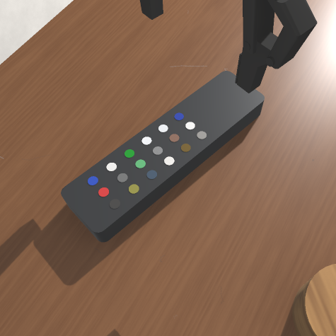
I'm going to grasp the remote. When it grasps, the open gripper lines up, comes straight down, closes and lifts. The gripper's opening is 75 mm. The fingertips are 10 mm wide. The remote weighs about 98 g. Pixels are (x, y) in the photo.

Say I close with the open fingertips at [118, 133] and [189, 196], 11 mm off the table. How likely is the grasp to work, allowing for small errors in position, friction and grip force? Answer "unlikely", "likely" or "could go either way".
likely
